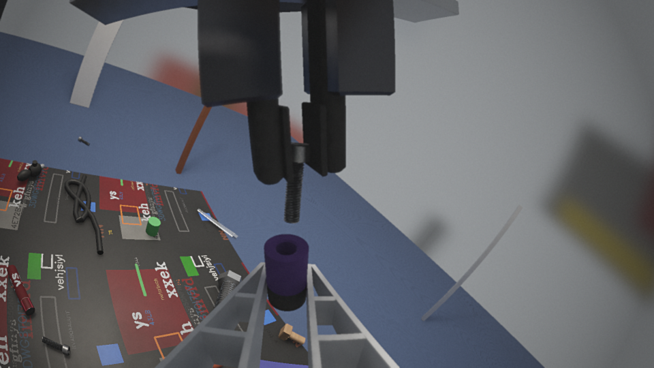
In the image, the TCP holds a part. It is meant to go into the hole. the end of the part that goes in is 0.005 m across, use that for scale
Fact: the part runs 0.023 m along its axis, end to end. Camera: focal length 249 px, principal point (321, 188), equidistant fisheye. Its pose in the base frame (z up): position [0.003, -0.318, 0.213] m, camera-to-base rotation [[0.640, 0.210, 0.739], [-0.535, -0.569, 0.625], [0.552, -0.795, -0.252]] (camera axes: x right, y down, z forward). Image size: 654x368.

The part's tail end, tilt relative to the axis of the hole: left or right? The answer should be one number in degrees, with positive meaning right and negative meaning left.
3
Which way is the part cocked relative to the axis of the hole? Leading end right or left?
Left
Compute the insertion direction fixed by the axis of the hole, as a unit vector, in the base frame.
[0.45, -0.21, -0.87]
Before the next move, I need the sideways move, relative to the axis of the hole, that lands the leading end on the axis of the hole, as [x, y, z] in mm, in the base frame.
[-5.3, -6.4, -1.2]
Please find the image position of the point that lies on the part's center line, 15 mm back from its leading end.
(295, 172)
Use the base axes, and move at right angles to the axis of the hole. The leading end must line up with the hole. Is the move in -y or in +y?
-y
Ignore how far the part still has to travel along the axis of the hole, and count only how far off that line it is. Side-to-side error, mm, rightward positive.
1.4 mm
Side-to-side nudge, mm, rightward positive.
-1.4 mm
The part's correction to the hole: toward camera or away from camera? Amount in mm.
Toward camera, 8.2 mm.
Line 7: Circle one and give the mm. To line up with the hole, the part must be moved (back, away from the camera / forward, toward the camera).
Forward, toward the camera, 8.2 mm
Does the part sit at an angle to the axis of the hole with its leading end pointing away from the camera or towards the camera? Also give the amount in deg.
10° towards
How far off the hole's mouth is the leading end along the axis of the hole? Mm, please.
3.7 mm
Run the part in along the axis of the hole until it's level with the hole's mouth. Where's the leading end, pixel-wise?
(291, 230)
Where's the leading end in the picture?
(291, 220)
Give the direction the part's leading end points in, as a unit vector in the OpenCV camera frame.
[-0.10, 0.96, 0.24]
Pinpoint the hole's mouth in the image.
(286, 247)
